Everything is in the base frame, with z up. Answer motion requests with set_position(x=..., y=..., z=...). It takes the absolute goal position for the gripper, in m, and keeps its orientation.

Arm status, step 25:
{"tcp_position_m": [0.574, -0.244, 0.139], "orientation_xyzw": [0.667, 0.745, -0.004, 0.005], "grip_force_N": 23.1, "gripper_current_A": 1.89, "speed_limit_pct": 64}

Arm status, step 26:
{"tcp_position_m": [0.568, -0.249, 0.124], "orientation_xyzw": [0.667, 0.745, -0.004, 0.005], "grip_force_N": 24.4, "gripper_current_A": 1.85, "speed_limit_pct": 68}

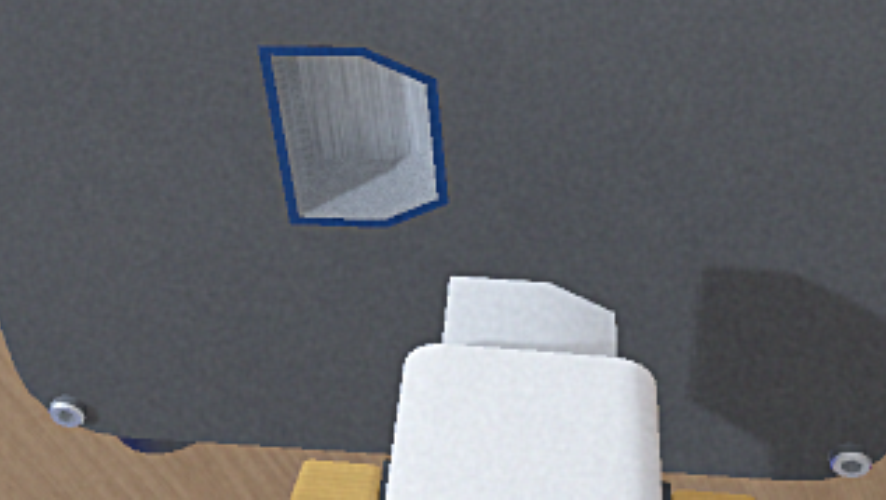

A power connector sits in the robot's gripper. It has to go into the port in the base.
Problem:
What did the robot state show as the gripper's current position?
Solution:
[0.568, -0.249, 0.124]
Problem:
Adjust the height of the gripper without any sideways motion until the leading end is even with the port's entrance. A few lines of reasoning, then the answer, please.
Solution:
Now at [0.568, -0.249, 0.124]
Move by [0.000, 0.000, -0.017]
x: 0.568 + 0.000 = 0.568
y: -0.249 + 0.000 = -0.249
z: 0.124 - 0.017 = 0.107
Answer: set_position(x=0.568, y=-0.249, z=0.107)
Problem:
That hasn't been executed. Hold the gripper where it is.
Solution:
set_position(x=0.568, y=-0.249, z=0.124)
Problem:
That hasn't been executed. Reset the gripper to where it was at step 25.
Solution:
set_position(x=0.574, y=-0.244, z=0.139)
